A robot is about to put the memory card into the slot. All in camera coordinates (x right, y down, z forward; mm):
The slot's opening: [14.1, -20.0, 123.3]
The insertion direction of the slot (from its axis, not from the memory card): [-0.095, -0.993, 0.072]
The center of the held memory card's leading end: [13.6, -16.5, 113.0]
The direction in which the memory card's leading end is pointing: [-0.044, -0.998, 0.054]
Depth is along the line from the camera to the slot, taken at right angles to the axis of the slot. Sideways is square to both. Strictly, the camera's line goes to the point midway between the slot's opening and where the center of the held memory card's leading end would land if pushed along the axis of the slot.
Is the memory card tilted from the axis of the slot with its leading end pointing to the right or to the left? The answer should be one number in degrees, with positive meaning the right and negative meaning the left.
3.1

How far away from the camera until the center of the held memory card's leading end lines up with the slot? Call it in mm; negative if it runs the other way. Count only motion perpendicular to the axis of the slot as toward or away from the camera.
10.0

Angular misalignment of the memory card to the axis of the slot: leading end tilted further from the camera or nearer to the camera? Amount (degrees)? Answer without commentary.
Nearer, 0.6 deg

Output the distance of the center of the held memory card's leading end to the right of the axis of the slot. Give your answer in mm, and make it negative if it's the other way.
0.5
